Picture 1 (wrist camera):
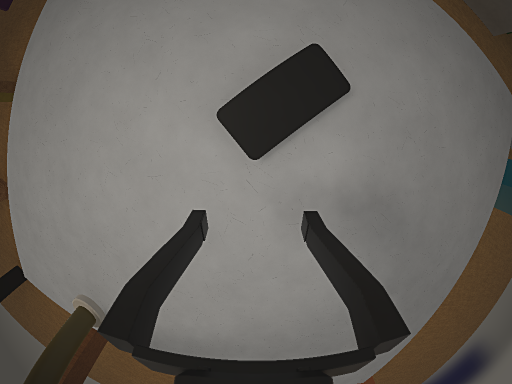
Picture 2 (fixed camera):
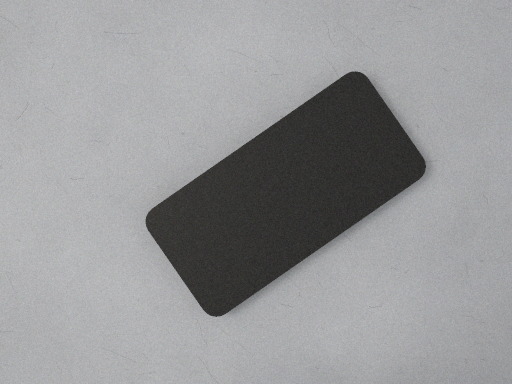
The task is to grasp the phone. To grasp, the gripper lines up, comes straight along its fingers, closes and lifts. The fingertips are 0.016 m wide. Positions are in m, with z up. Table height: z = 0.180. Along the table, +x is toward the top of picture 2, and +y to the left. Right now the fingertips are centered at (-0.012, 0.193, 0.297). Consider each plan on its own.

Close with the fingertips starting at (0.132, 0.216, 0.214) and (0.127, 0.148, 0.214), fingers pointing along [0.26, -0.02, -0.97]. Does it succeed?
No.

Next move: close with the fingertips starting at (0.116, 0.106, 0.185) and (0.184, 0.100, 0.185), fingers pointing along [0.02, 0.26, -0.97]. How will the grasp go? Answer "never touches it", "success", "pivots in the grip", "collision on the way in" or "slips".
collision on the way in

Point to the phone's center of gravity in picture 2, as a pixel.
(285, 193)

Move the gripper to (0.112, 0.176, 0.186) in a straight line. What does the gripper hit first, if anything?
The phone

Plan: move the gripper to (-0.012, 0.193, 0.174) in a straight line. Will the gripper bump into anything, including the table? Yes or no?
Yes

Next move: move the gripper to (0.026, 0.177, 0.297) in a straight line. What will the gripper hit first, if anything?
Nothing

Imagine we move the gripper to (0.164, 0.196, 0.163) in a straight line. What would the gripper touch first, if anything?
The phone
